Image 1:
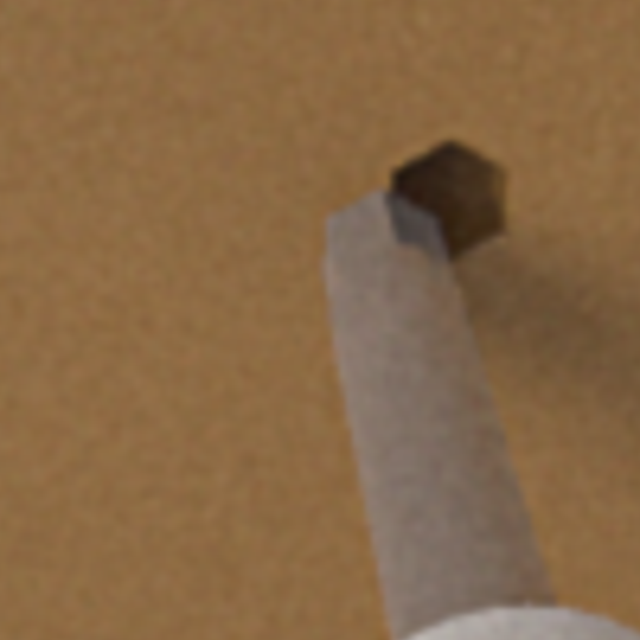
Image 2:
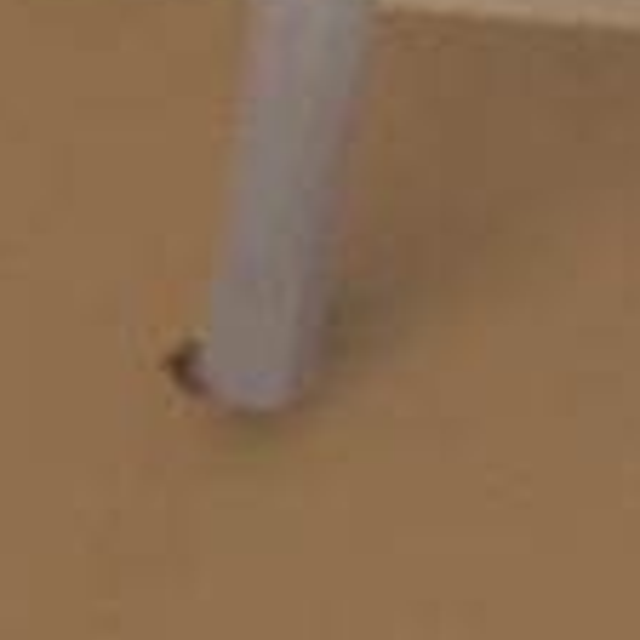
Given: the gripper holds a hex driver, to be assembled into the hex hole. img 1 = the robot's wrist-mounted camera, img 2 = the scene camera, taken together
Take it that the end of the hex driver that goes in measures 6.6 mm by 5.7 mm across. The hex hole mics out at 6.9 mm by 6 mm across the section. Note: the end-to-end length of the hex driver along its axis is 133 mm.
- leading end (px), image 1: [379, 246]
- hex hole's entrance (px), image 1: [450, 202]
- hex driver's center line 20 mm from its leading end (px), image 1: [412, 377]
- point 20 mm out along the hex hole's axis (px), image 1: [480, 328]
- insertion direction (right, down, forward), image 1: [0.02, -0.36, 0.93]
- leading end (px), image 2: [254, 385]
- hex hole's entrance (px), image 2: [220, 366]
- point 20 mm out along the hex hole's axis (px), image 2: [265, 79]
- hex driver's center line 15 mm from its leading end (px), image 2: [289, 165]
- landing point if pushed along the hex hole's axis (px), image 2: [250, 408]
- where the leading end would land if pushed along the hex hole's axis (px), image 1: [377, 236]

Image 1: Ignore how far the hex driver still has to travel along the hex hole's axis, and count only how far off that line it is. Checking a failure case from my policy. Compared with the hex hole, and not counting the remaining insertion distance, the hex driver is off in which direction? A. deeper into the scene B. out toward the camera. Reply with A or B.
A

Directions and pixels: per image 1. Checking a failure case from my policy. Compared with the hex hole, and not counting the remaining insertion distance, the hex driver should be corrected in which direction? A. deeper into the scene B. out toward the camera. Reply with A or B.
B

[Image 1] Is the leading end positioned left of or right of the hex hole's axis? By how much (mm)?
4.1 mm left

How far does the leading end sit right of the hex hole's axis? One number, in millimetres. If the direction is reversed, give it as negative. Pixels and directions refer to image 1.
-4.1

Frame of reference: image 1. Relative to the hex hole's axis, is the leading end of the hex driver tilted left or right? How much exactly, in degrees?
1° left

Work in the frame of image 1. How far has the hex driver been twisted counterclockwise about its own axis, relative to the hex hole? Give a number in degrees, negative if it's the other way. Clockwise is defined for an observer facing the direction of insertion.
0

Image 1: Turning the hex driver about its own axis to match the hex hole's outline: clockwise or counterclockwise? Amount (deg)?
0°

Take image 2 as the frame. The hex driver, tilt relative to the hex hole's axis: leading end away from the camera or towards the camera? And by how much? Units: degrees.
1° towards
